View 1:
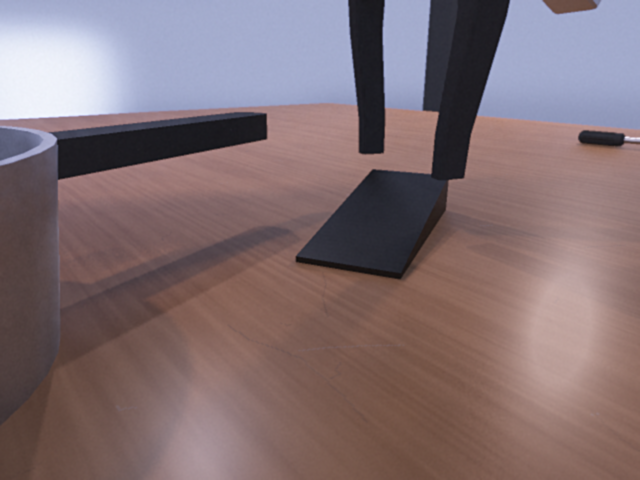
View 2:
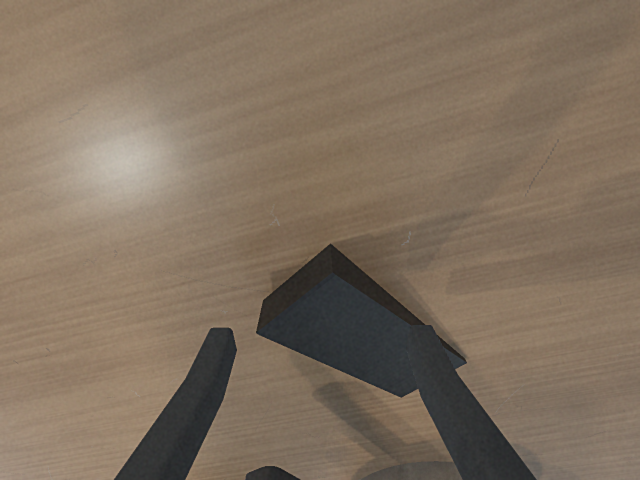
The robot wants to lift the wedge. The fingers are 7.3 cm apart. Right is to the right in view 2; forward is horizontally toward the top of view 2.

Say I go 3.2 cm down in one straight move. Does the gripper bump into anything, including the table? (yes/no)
yes
